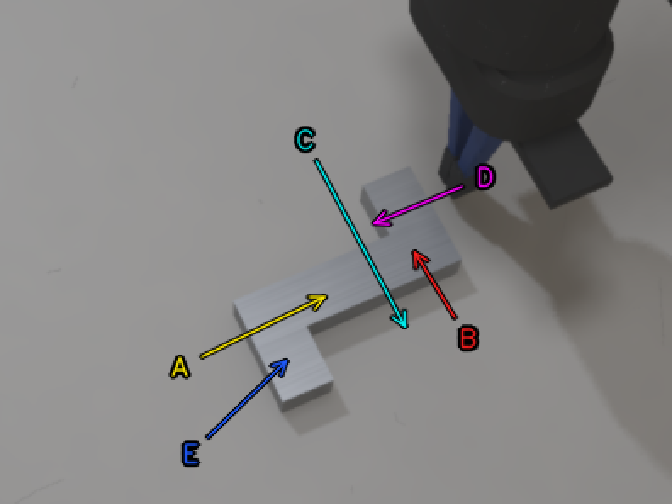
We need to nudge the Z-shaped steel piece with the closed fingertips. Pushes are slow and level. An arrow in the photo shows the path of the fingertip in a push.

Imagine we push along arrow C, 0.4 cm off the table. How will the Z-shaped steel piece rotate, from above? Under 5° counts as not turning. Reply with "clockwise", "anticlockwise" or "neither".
clockwise
